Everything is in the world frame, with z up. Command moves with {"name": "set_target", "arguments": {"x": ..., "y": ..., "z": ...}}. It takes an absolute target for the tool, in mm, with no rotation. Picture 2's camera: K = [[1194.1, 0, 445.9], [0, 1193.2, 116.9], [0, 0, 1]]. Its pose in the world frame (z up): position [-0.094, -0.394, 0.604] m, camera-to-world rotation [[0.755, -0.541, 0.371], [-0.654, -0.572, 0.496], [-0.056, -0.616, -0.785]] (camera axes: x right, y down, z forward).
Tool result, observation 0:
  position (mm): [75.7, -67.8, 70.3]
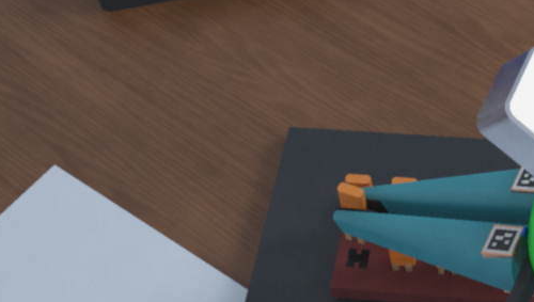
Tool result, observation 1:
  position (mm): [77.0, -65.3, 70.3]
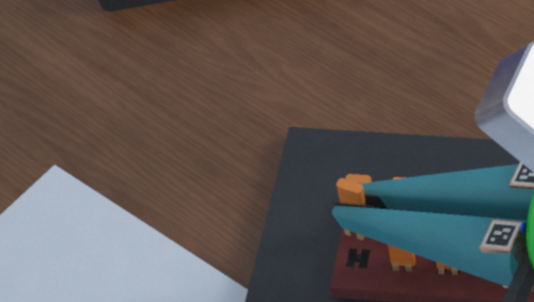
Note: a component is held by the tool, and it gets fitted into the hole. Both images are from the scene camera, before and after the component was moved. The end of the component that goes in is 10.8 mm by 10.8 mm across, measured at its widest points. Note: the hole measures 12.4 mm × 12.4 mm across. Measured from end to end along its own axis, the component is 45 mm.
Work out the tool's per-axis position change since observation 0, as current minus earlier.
[1.3, 2.5, 0.0]

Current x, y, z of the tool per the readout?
[77.0, -65.3, 70.3]
